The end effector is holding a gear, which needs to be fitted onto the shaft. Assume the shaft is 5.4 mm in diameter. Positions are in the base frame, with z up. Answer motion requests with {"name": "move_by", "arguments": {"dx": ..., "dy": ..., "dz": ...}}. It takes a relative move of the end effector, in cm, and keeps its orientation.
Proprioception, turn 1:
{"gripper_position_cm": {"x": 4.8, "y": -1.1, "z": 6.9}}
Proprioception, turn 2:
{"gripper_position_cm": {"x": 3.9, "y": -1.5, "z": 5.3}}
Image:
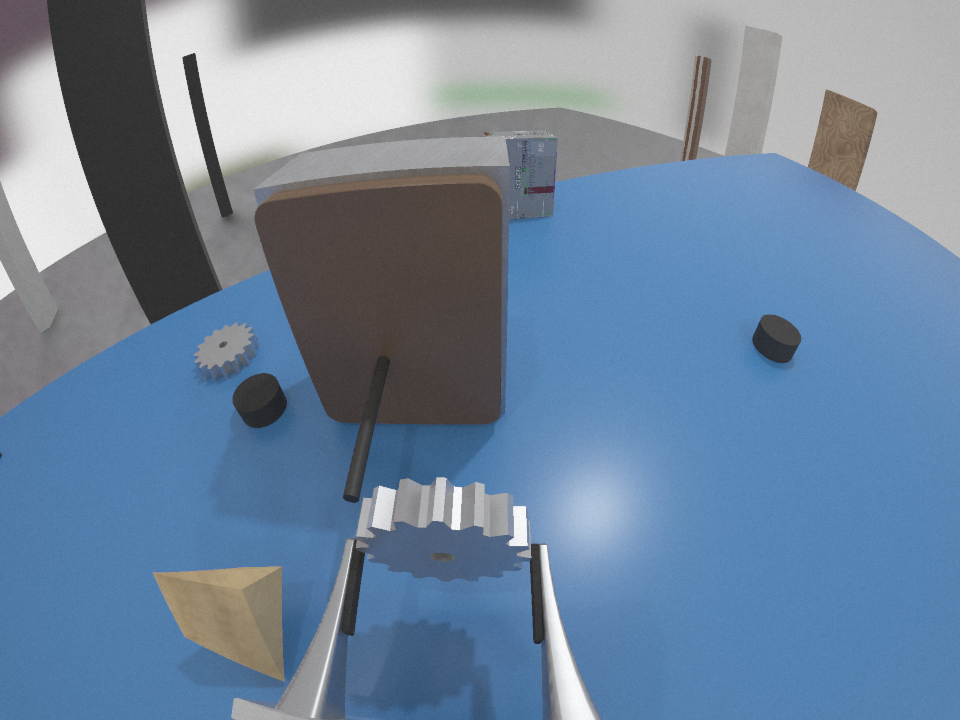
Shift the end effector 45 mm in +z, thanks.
{"name": "move_by", "arguments": {"dx": 0.0, "dy": 0.0, "dz": 4.5}}

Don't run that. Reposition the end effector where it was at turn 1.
{"name": "move_by", "arguments": {"dx": 0.9, "dy": 0.4, "dz": 1.6}}
